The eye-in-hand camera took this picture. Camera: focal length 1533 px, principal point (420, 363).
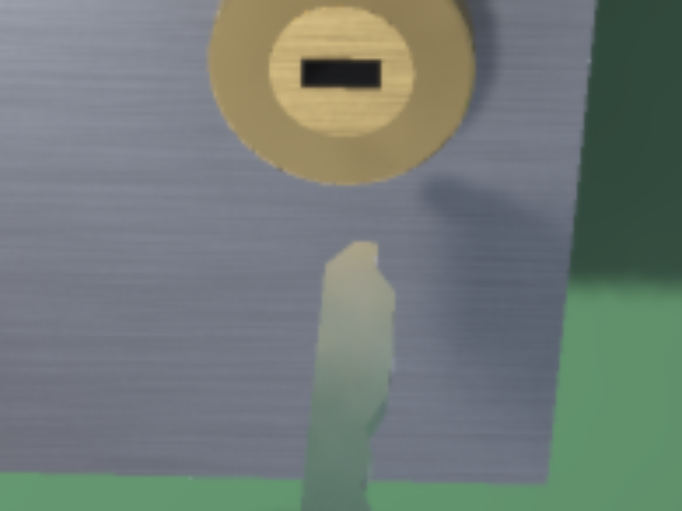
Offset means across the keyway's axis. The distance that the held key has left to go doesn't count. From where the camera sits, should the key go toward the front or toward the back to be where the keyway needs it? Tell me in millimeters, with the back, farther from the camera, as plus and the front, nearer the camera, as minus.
-12.8 mm
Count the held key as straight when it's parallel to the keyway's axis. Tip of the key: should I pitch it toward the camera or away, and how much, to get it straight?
Away, 11°
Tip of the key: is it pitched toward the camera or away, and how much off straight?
Toward, 11°
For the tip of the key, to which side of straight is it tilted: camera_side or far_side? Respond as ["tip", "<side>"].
["tip", "camera_side"]
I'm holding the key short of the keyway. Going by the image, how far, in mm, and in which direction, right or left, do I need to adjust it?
3.4 mm, left
